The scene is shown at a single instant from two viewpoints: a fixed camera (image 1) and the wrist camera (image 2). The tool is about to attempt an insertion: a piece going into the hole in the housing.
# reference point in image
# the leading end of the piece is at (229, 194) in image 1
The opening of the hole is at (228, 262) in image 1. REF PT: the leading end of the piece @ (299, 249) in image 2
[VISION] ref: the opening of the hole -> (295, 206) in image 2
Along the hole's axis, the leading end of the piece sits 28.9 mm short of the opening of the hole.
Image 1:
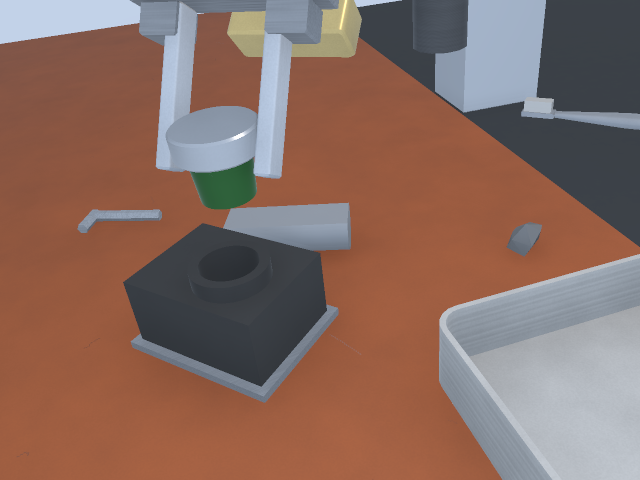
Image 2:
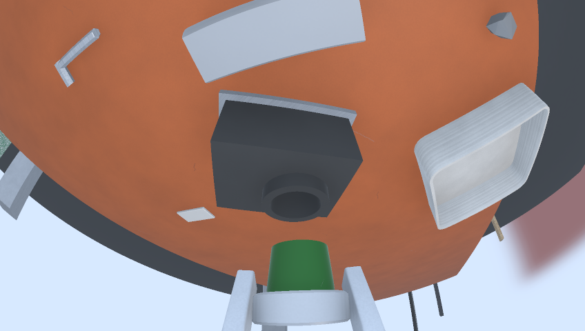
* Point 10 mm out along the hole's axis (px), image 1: (224, 244)
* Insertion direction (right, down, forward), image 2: [0.00, -0.73, 0.69]

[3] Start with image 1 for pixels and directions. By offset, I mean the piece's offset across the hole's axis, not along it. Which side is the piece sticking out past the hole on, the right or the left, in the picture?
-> right

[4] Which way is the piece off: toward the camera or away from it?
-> Away from the camera, 8 mm.

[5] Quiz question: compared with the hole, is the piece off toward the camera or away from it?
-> Away from it
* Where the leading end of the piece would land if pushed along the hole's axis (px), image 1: (240, 250)
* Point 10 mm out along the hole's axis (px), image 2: (296, 222)
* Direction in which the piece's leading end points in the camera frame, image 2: [0.00, -0.76, 0.65]
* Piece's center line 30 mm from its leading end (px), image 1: (213, 130)

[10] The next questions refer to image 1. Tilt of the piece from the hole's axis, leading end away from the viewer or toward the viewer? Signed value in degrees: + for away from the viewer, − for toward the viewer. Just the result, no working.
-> 2

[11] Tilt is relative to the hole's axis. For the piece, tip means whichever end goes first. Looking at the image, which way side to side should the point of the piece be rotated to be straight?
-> Left

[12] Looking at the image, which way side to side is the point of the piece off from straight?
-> Right
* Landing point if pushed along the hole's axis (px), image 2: (297, 195)
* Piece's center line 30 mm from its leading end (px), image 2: (301, 317)
